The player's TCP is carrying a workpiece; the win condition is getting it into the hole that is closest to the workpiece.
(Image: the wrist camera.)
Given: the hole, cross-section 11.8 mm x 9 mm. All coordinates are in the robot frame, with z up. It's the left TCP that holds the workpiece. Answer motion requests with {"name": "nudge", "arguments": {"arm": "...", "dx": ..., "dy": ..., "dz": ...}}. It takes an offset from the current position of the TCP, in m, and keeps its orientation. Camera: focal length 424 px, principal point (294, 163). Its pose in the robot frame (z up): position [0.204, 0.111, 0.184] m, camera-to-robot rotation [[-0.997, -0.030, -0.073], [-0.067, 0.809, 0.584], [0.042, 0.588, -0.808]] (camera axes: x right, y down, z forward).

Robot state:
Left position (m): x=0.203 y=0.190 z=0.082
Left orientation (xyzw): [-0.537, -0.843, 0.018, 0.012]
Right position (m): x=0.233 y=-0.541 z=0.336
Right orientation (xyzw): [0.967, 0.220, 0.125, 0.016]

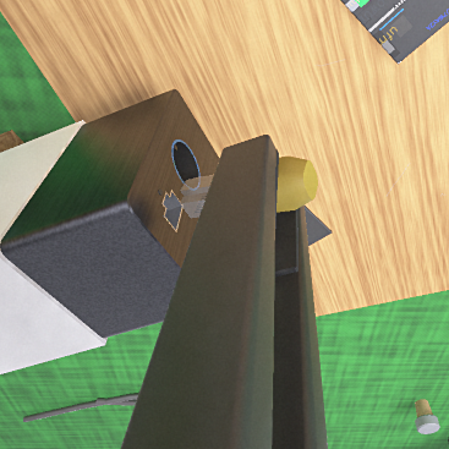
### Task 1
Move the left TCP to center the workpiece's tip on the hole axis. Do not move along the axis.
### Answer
{"name": "nudge", "arguments": {"arm": "left", "dx": -0.001, "dy": 0.003, "dz": 0.000}}
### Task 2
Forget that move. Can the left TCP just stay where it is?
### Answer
{"name": "nudge", "arguments": {"arm": "left", "dx": 0.000, "dy": 0.000, "dz": 0.000}}
